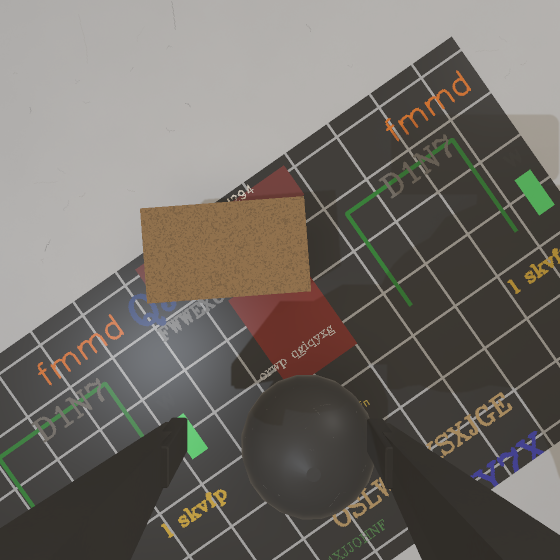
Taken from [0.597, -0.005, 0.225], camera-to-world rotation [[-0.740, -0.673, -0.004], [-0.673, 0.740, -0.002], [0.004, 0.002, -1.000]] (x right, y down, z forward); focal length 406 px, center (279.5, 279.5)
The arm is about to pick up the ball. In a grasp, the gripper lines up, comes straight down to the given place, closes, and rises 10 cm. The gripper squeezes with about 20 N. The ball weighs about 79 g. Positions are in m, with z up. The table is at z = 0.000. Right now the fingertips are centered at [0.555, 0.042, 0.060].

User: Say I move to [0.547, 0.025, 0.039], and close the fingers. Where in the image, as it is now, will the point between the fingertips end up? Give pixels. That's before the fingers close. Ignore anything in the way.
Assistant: [314, 401]

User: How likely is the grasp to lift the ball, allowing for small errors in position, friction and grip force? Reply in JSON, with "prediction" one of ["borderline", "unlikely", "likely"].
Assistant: {"prediction": "borderline"}

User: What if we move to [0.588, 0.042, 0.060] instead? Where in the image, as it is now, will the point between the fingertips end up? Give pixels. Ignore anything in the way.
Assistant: [217, 380]

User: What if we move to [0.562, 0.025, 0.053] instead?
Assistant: [291, 386]

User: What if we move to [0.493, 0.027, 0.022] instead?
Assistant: [389, 466]
